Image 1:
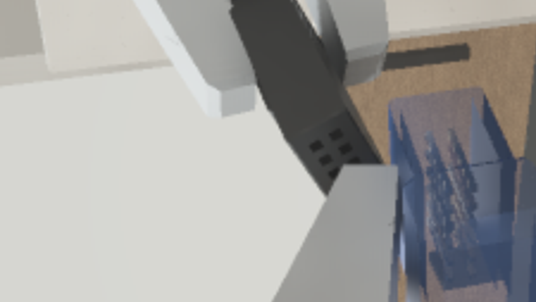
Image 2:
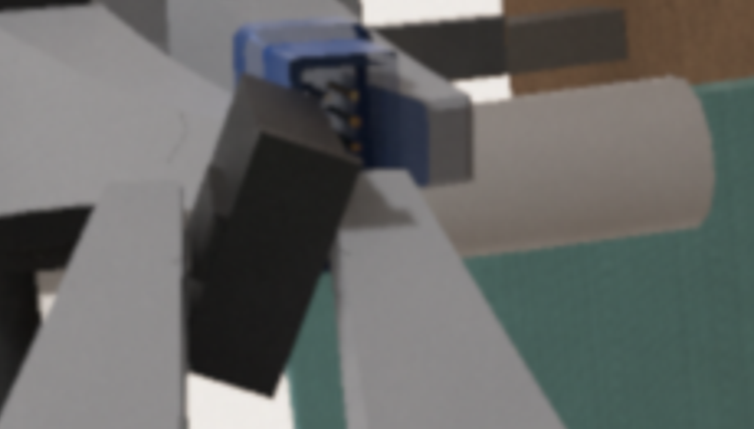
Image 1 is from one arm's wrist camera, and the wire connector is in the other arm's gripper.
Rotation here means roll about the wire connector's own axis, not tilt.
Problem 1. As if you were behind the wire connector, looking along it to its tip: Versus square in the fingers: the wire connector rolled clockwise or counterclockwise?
Clockwise
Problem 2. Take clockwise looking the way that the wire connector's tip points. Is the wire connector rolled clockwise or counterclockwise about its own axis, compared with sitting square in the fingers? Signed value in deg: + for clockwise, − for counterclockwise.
21.6
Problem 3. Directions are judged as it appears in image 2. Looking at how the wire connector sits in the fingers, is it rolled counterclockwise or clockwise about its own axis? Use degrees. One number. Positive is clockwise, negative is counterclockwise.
21.6
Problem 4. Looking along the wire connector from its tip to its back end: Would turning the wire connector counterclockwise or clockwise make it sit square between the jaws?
Clockwise
